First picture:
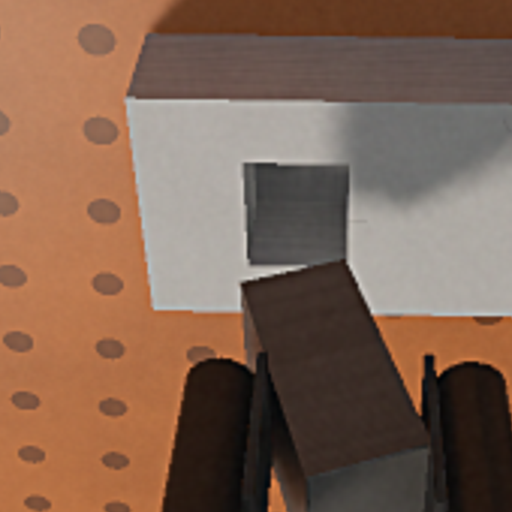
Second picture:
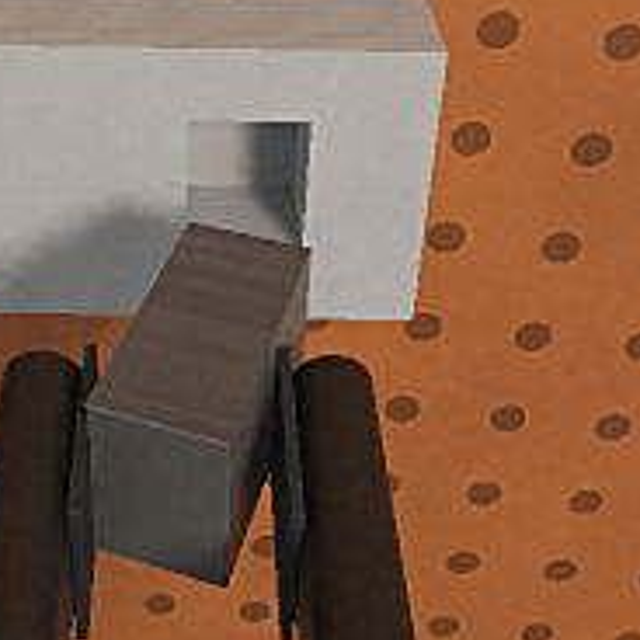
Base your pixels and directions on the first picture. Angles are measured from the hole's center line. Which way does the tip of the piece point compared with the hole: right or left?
Left
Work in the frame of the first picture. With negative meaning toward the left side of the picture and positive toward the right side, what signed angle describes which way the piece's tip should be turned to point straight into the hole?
+19°
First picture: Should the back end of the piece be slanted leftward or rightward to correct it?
It should be slanted leftward.
